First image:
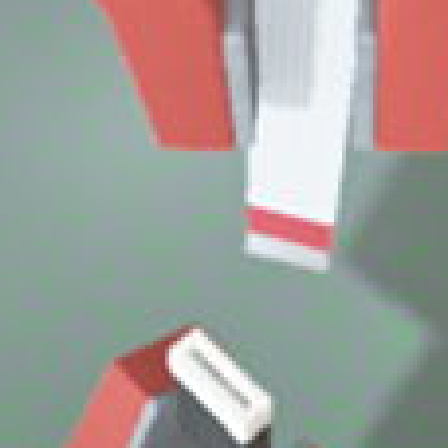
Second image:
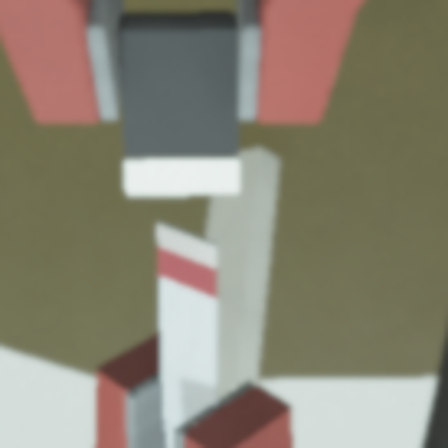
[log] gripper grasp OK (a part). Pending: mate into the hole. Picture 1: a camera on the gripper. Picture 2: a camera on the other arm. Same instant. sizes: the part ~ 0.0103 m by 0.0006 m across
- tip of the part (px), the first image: [287, 258]
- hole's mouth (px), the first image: [219, 375]
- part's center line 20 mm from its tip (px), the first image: [294, 160]
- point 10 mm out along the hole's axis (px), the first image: [217, 337]
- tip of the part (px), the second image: [187, 234]
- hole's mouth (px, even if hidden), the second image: [183, 183]
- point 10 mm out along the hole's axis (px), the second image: [185, 246]
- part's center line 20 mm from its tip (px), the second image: [188, 336]
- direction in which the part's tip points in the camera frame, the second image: [0.00, -0.88, -0.47]
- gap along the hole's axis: 16.2 mm
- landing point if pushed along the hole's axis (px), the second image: [183, 139]
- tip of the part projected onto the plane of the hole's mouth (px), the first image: [285, 324]
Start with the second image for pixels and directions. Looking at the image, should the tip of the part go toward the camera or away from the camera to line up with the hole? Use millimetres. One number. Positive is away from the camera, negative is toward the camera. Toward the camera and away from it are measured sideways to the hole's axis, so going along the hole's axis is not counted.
-11.3
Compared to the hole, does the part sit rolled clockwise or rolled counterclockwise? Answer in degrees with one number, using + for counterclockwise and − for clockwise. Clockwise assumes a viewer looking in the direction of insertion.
31
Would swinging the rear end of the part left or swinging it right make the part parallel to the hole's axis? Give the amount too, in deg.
1 degree right
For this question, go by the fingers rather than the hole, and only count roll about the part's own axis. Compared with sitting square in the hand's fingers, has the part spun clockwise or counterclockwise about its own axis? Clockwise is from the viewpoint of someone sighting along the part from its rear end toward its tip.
clockwise
